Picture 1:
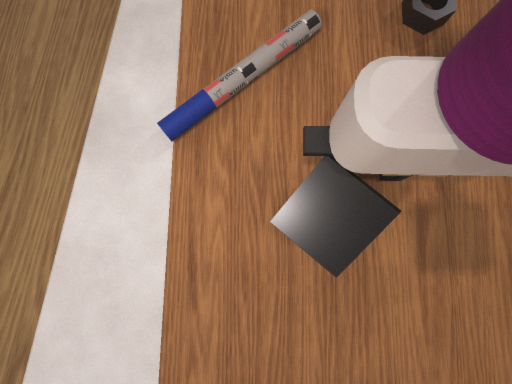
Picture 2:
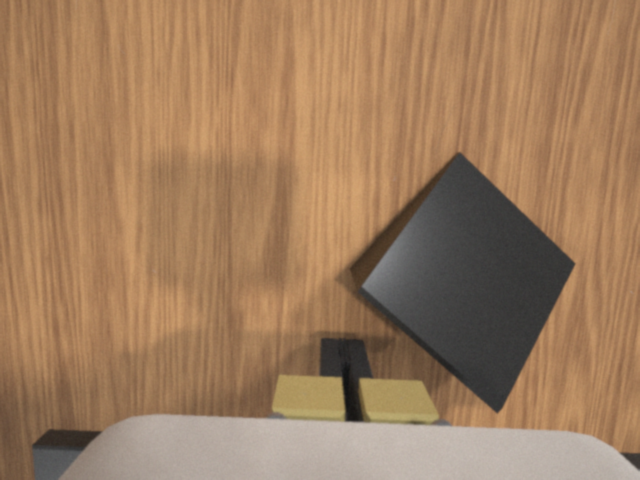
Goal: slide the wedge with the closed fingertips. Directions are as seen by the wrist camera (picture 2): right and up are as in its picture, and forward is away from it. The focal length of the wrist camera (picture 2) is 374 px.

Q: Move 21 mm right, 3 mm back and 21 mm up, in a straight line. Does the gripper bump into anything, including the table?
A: Yes.

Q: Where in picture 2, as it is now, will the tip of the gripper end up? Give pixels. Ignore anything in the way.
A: (403, 305)

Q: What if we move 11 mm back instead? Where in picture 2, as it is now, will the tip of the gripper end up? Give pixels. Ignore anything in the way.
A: (342, 375)

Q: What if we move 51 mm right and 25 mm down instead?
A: (484, 434)
